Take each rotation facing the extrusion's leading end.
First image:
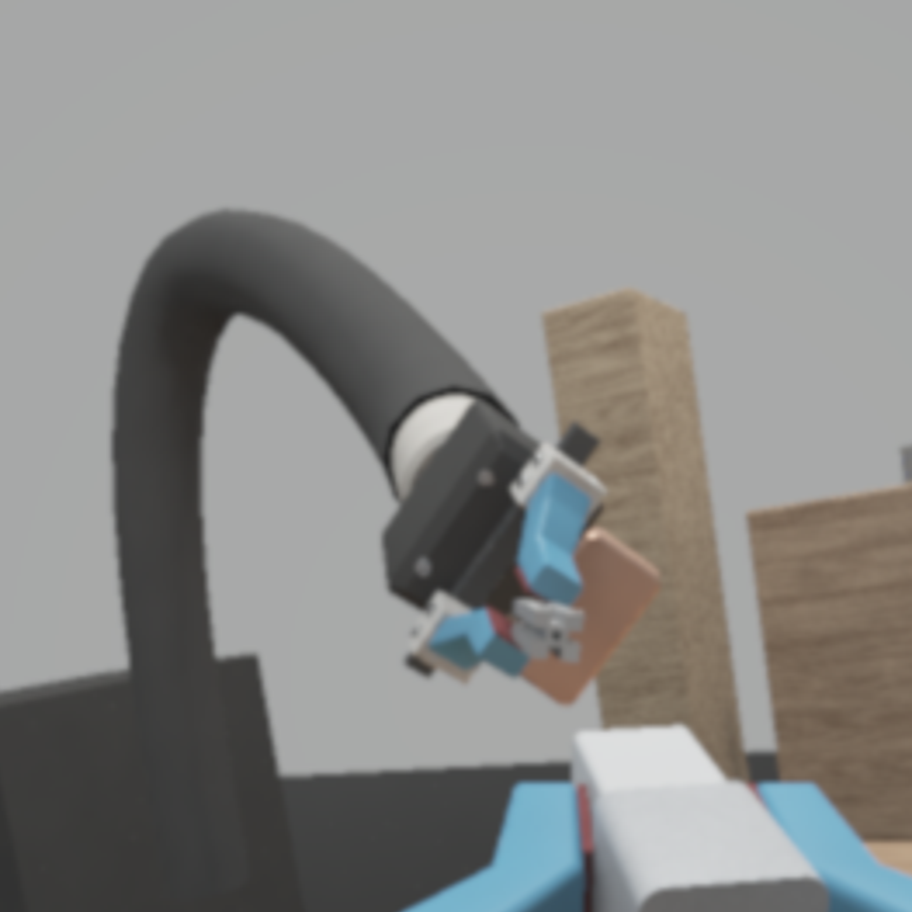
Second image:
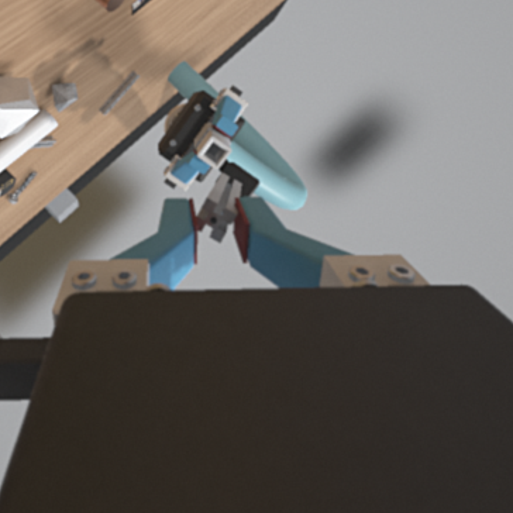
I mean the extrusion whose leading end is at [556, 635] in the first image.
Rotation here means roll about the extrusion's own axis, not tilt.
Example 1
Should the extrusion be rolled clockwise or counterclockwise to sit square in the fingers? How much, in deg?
29° clockwise
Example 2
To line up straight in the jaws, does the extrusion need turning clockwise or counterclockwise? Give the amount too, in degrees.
29° clockwise
